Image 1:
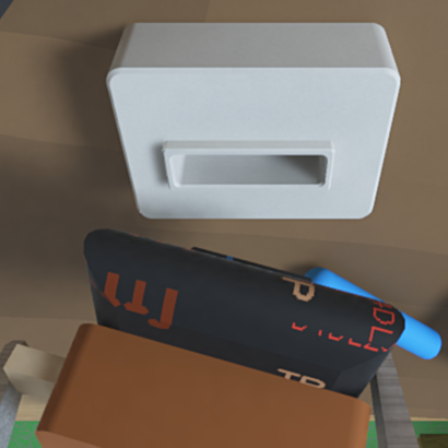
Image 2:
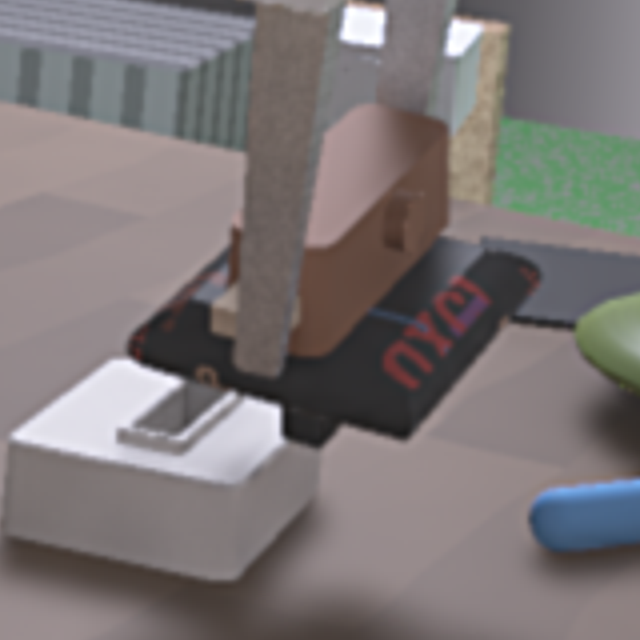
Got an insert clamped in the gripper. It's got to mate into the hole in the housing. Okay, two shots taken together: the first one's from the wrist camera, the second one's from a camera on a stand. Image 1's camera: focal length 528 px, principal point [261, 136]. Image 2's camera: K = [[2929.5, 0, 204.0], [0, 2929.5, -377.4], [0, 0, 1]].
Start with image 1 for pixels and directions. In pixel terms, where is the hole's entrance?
[248, 171]

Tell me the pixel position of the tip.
[250, 270]

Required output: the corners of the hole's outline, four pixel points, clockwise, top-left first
[171, 156], [325, 156], [322, 186], [176, 186]

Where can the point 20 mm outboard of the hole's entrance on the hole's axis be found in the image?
[247, 253]

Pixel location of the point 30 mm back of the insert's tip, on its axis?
[213, 401]

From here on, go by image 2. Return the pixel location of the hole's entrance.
[182, 406]

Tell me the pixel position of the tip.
[335, 407]

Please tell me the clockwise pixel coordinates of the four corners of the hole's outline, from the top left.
[128, 426], [187, 378], [233, 387], [177, 436]

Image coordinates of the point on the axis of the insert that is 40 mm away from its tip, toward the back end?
[343, 197]

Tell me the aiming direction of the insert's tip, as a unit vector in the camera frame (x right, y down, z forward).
[-0.02, 0.96, 0.26]

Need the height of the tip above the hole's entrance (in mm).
5.3 mm

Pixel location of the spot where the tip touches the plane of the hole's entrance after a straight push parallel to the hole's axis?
[333, 436]

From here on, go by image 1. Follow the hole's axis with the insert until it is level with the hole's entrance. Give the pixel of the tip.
[250, 251]

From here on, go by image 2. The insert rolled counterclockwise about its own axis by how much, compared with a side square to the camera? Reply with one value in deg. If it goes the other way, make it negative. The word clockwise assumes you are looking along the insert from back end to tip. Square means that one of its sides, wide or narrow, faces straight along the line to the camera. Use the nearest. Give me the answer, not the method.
-24

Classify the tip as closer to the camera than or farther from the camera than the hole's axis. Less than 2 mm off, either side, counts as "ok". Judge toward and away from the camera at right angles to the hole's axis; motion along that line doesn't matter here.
Closer

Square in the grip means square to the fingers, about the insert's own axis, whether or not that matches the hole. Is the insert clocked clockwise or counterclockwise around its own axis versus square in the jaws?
Clockwise

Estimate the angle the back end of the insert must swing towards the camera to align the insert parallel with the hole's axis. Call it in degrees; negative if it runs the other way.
-12

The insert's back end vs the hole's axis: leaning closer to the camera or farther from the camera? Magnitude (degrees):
Closer, 12 degrees

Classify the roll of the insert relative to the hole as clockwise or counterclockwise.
Clockwise

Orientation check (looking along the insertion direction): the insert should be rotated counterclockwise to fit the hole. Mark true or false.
True

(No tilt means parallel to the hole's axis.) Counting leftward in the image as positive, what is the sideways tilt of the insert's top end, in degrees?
3°

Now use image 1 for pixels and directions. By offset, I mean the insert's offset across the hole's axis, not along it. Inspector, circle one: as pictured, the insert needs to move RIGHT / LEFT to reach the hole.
Left

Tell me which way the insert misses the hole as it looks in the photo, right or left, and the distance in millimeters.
Right, 0.7 millimeters
